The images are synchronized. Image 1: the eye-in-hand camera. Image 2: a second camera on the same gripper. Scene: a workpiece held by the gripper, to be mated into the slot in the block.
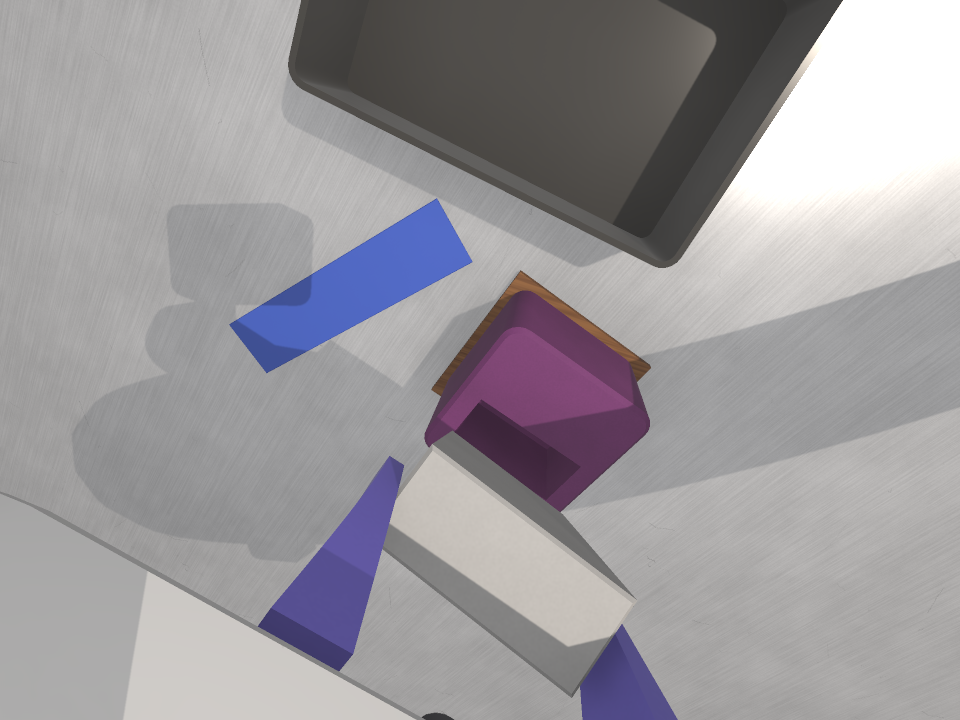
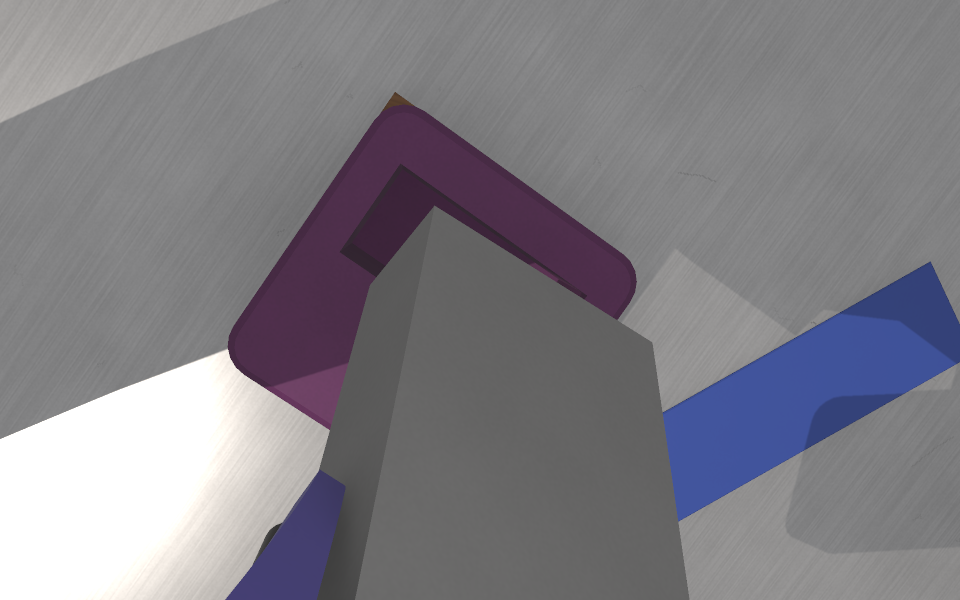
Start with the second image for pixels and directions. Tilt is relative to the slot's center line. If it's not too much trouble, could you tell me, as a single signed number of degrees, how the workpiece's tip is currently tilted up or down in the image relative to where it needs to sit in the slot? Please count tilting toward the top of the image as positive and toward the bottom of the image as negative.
+31°
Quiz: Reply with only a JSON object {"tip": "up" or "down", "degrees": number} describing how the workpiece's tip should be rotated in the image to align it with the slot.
{"tip": "down", "degrees": 31}
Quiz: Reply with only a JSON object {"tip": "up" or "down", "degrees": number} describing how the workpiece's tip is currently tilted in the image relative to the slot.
{"tip": "up", "degrees": 31}
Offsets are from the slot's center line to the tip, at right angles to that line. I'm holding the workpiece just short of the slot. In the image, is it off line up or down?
down
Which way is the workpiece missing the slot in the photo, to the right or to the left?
It's missing it to the right.
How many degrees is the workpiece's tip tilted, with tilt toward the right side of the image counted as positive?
8°
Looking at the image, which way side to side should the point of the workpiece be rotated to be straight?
Left
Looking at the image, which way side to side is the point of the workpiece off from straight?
Right
